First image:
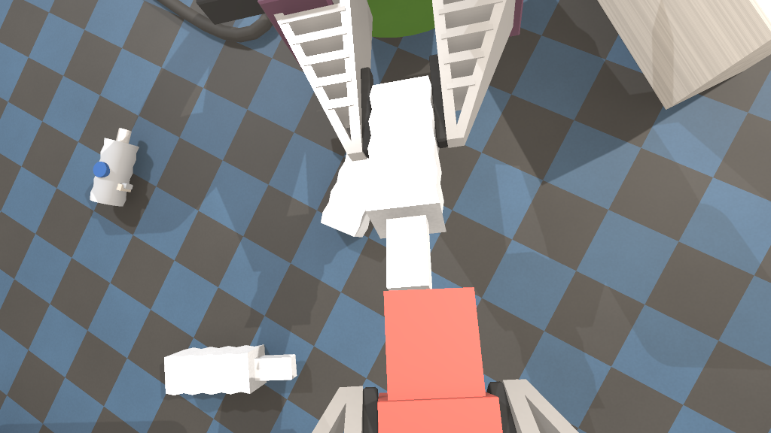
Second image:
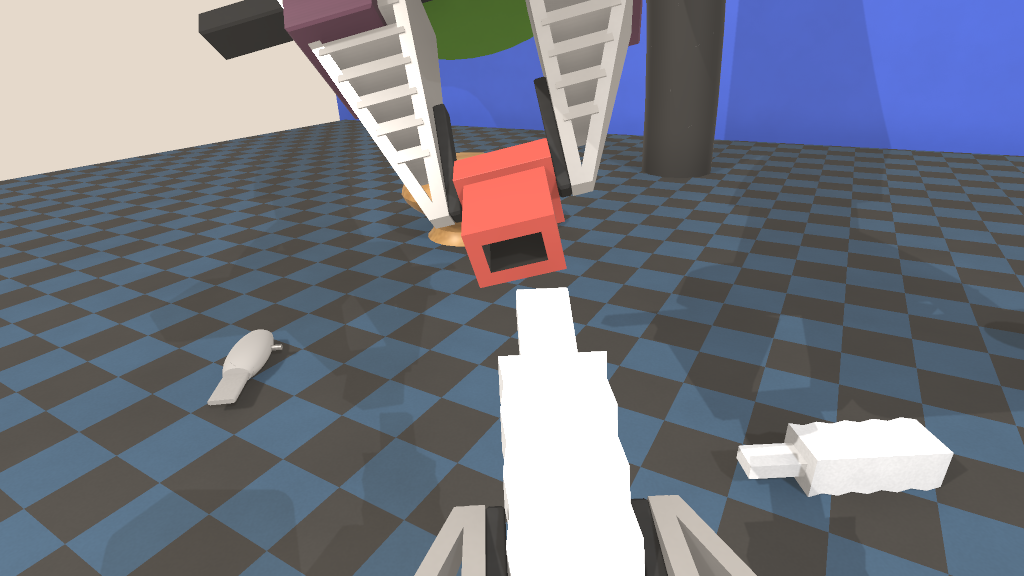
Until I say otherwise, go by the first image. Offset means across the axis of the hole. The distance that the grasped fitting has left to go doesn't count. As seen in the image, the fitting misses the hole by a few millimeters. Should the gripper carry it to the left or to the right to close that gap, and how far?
To the right, 2.9 mm

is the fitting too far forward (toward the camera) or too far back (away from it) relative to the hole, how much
too far back, 8.2 mm

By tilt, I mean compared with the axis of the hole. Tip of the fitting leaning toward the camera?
Yes

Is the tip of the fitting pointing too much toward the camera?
Yes

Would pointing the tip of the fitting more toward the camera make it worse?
Yes

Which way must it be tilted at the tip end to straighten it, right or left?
right
